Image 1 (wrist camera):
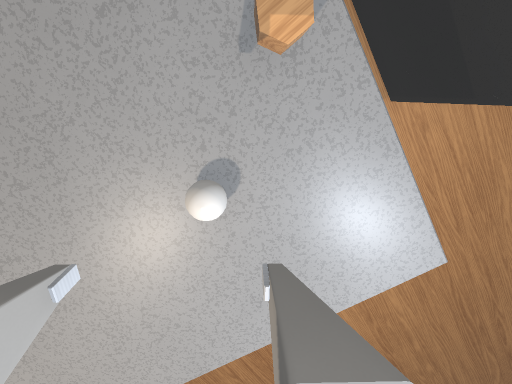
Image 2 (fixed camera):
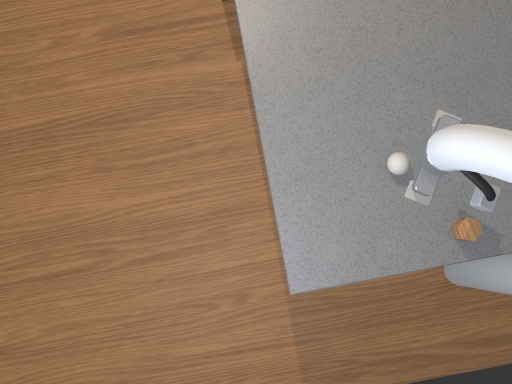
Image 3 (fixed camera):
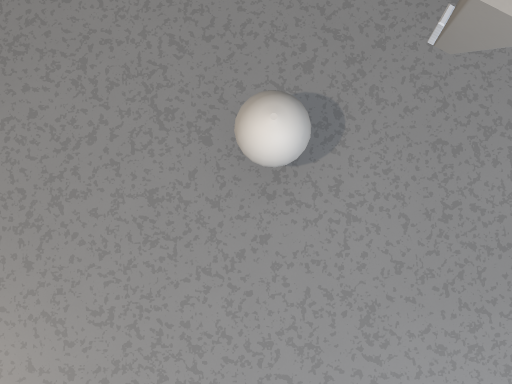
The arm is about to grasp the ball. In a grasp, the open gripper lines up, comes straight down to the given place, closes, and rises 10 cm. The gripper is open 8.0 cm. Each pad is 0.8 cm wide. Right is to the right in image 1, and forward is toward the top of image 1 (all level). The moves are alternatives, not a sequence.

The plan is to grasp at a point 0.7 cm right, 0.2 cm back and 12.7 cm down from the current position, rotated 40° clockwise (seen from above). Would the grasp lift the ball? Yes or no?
No

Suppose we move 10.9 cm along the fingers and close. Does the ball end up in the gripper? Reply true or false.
false

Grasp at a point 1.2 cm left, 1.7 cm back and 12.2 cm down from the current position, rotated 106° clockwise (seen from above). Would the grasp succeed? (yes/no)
yes
